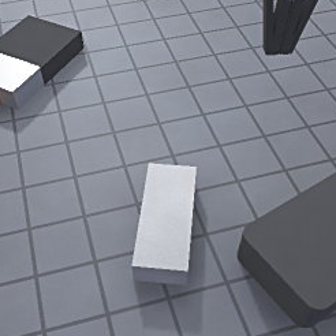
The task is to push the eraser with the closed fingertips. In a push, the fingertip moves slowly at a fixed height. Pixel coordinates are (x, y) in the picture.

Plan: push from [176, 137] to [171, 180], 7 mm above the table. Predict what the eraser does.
It slides along with almost no turn.
